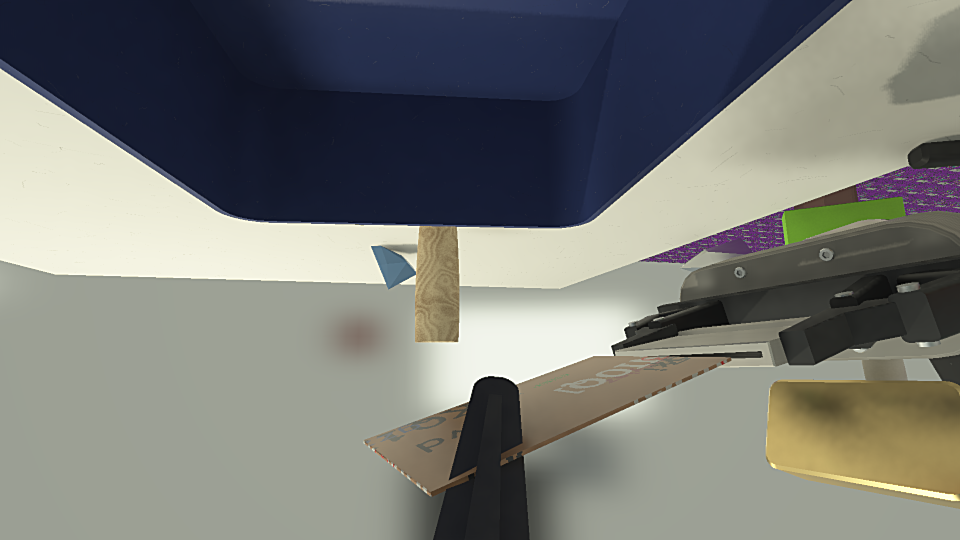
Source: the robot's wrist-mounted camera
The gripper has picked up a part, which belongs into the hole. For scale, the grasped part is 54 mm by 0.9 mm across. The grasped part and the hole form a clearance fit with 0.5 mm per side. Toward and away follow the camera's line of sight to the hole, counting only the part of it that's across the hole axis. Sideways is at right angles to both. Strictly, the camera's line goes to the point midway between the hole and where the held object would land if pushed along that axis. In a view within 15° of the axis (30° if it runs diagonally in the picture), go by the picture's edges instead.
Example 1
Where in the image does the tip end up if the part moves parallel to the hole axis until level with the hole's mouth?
[679, 350]

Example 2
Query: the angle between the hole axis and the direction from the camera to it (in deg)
42 deg

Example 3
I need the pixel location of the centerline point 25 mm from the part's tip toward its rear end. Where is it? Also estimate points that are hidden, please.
[591, 381]

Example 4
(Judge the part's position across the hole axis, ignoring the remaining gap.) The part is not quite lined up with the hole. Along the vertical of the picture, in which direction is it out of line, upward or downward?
Upward

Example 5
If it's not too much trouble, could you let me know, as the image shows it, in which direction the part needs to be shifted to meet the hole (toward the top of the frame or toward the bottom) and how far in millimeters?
Toward the bottom of the frame, 2 mm

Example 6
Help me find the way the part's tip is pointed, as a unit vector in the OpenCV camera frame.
[0.87, -0.19, 0.46]

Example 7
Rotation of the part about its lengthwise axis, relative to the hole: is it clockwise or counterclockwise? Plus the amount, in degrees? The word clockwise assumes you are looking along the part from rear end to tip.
clockwise, 2 deg

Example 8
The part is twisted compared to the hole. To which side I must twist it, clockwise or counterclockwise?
Counterclockwise

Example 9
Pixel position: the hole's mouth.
[680, 357]

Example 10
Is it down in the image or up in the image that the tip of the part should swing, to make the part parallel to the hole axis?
down

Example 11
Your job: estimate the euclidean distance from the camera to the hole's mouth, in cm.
16.6 cm

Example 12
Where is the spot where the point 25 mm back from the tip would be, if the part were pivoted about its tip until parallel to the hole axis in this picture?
[590, 373]

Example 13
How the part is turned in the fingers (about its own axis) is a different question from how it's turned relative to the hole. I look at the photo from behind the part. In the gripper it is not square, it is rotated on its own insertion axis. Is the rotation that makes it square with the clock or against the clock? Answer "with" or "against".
with

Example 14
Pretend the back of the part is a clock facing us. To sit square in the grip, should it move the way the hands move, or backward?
It should move the way the hands move, 30°.

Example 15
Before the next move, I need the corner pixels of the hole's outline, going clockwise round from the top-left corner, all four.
[621, 357], [759, 351], [761, 357], [622, 362]

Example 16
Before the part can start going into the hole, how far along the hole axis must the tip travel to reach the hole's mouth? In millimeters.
12 mm
